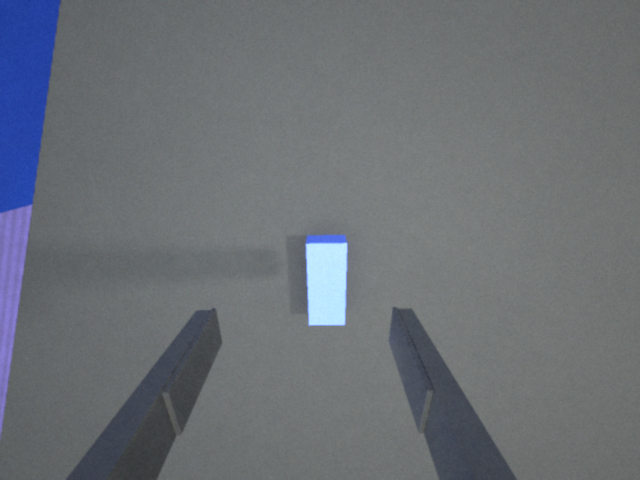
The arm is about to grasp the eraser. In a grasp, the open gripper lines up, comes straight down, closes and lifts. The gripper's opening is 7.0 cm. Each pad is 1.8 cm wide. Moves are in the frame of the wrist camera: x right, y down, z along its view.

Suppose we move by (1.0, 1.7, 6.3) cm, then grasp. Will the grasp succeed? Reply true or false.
true
